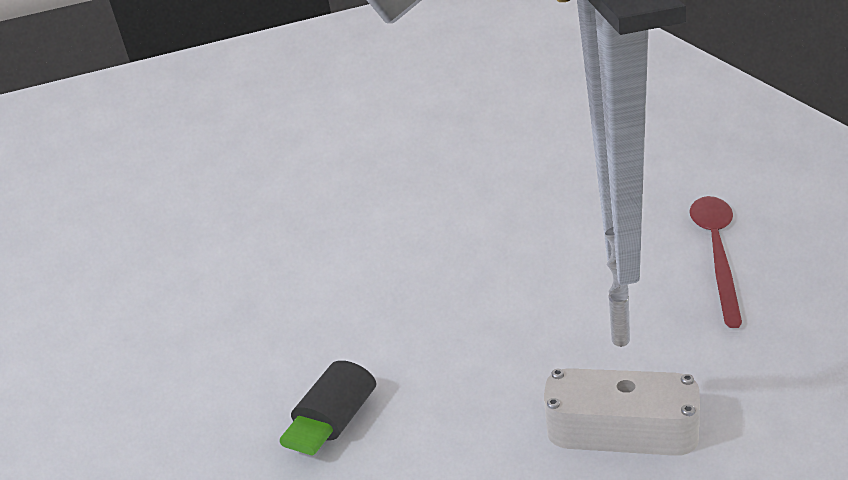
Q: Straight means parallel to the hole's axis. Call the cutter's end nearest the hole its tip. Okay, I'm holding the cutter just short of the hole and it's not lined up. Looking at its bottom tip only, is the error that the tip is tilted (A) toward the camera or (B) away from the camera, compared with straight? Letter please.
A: B

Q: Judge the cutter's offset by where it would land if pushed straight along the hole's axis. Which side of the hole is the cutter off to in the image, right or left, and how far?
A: Left, 1.8 mm

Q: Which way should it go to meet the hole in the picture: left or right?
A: Right

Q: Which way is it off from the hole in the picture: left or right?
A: Left

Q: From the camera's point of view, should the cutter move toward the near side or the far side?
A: Toward the near side.
